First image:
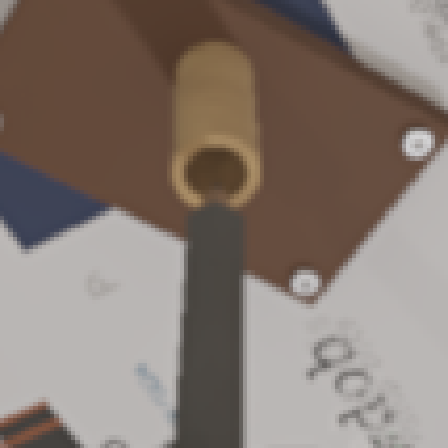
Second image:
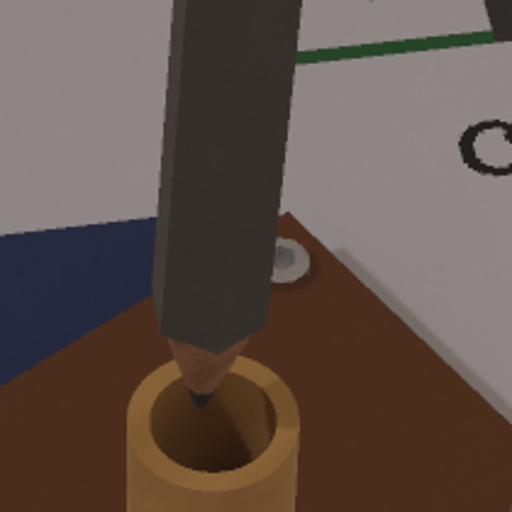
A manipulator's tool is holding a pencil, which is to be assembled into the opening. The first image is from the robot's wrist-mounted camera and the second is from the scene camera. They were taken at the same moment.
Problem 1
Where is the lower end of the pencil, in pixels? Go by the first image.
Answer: [216, 186]
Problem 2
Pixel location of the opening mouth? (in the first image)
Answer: [216, 173]
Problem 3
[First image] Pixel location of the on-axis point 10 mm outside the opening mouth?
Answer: [216, 207]
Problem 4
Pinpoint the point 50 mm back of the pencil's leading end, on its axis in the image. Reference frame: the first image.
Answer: [210, 379]
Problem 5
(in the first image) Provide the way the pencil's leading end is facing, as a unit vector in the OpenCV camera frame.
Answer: [0.06, -0.50, 0.86]
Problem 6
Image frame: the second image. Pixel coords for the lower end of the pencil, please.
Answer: [200, 403]
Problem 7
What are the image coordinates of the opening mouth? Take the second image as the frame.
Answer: [213, 420]
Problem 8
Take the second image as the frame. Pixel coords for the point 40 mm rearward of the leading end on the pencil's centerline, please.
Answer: [229, 83]
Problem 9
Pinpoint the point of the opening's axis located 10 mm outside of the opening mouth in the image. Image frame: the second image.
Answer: [215, 348]
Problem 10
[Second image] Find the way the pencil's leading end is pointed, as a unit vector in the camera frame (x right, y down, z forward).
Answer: [-0.11, 0.70, 0.70]
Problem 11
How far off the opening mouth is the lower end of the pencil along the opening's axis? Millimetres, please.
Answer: 2 mm
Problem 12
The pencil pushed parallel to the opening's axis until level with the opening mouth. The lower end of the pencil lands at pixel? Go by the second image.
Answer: [199, 417]
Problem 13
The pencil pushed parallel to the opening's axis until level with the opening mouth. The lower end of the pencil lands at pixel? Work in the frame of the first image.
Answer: [216, 179]
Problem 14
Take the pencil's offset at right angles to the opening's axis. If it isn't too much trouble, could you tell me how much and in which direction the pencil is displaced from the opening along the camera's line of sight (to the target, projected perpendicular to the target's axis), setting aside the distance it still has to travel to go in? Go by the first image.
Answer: 1 mm away from the camera
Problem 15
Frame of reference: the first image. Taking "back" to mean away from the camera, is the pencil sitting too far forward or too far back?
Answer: too far back
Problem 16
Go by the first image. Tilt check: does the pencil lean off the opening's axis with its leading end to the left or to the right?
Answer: Right
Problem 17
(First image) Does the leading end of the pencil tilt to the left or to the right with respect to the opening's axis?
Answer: Right
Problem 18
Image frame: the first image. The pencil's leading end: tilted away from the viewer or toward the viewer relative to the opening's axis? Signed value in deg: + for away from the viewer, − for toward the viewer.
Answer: 2
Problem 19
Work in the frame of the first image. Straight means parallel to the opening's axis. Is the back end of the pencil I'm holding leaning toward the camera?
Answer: Yes.
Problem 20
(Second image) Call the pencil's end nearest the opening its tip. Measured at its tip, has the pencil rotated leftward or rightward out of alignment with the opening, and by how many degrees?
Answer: Leftward, 2°
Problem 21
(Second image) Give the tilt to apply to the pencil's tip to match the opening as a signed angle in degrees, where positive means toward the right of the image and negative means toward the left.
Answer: +2°
